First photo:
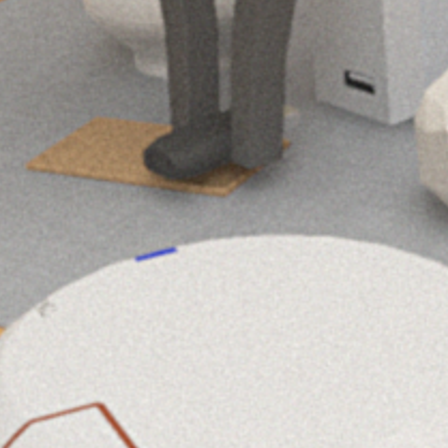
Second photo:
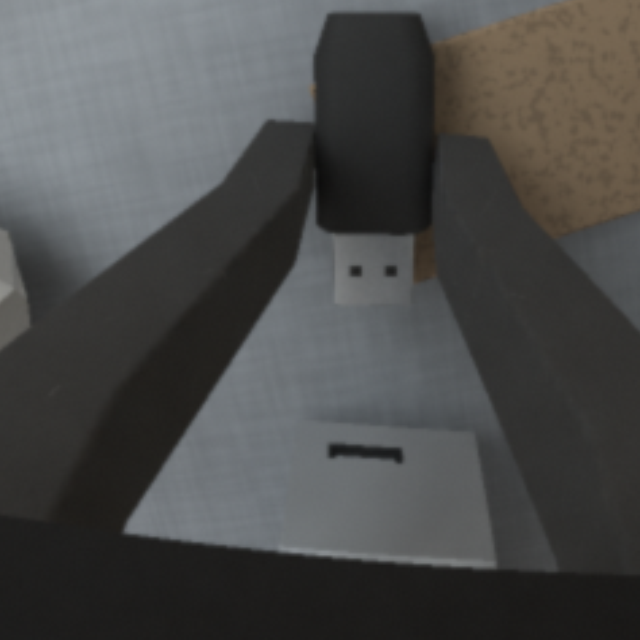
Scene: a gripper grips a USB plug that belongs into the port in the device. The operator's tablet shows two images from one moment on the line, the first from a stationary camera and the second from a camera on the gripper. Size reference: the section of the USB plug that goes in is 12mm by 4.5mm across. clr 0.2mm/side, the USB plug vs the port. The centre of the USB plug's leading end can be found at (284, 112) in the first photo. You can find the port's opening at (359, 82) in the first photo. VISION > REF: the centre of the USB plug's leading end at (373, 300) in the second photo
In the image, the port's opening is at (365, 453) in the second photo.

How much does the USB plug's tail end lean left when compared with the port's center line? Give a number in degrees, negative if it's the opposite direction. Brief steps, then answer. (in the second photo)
Leading end at (373, 300)
30 mm back along its center line: (374, 108)
If it were straight, that would be at (389, 108)
The difference has a component of 15.2 px left
At about 6.88 px/mm, that's 15.2 / 6.88 = 2.2 mm
Its tail end leans asin(2.2 / 30) = 4° that way, so its leading end points right
=> 4

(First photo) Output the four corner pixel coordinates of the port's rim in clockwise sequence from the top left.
(343, 68), (373, 78), (375, 95), (344, 85)

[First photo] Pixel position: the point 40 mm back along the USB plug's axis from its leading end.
(170, 159)

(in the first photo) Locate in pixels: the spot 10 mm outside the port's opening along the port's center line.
(330, 92)

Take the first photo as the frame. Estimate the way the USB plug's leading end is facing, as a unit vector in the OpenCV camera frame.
[0.77, -0.29, 0.57]

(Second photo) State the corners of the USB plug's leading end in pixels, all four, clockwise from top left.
(335, 294), (412, 295), (412, 306), (333, 305)

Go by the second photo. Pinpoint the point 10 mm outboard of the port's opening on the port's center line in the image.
(370, 399)

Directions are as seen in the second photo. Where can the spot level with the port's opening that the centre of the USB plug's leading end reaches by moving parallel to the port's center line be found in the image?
(359, 451)

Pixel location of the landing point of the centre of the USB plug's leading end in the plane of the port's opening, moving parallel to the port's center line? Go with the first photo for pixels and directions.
(361, 84)

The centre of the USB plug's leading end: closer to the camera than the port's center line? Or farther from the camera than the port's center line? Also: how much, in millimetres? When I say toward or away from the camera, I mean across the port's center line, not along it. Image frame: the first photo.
closer, 0.7 mm
